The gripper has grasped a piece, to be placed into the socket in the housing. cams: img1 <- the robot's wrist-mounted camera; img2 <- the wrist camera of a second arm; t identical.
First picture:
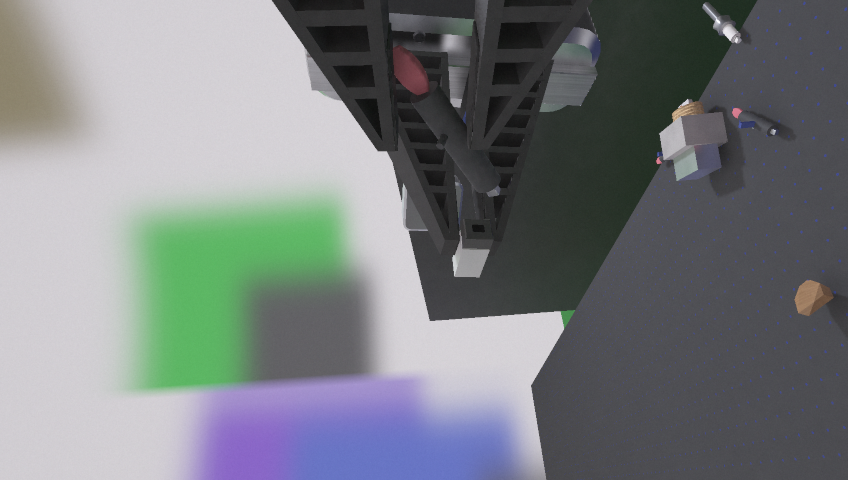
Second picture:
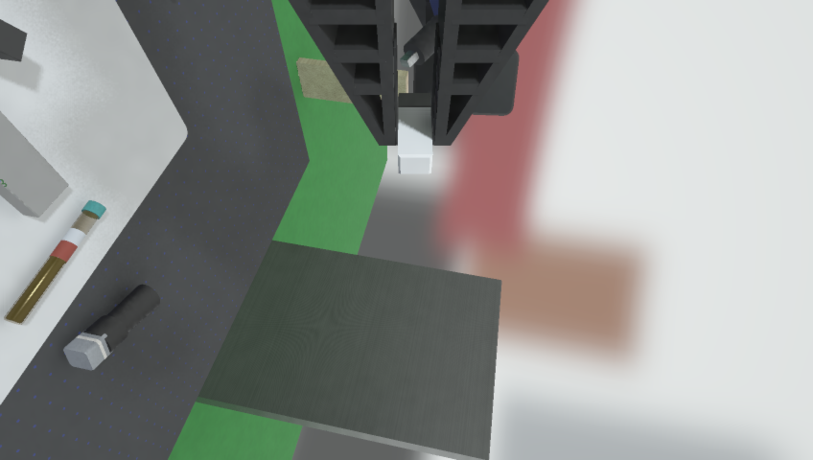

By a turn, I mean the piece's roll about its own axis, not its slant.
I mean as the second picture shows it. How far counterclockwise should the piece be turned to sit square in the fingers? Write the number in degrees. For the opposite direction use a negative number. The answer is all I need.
-23
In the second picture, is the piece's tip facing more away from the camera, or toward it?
Toward
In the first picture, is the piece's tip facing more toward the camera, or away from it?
Away
